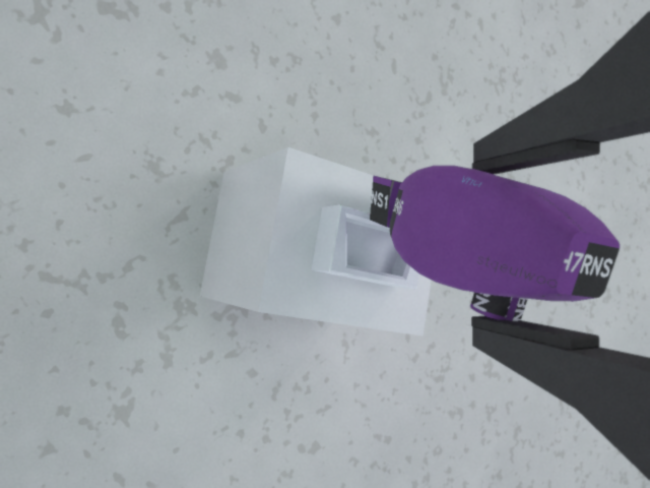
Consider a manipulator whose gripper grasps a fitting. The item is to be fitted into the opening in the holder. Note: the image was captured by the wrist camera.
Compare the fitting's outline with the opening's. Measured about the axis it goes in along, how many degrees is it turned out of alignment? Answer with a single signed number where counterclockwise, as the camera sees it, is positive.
+4 degrees
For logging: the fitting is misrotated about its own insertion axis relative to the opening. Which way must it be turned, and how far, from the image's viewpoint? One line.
clockwise 4 degrees
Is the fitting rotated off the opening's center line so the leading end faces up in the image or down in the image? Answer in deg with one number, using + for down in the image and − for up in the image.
-15
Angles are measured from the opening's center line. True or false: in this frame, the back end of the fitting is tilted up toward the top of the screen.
False
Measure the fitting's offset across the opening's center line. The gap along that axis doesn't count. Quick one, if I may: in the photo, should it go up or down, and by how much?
Down, 13.1 mm
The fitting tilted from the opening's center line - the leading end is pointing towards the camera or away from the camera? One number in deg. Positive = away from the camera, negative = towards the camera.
4
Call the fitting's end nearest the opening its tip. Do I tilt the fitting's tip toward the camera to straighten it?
Yes.
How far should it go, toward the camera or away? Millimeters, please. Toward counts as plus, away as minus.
+6.1 mm
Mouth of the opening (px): x=381, y=249
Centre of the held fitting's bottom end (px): x=401, y=203
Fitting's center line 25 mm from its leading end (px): x=457, y=222
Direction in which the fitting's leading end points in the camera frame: [-0.45, -0.26, 0.85]
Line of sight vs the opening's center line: 37 degrees
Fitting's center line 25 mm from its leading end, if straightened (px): x=463, y=196
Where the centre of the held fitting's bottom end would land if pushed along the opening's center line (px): x=394, y=204
